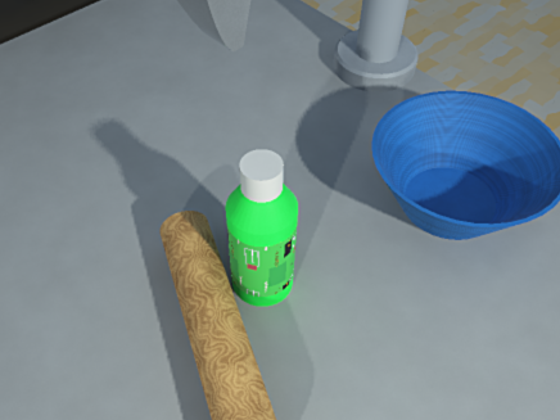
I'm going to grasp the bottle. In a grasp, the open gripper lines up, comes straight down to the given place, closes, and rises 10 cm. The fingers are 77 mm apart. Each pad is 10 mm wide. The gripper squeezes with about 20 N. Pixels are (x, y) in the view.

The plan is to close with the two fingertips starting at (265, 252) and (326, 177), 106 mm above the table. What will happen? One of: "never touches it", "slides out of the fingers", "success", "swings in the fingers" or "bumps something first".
never touches it
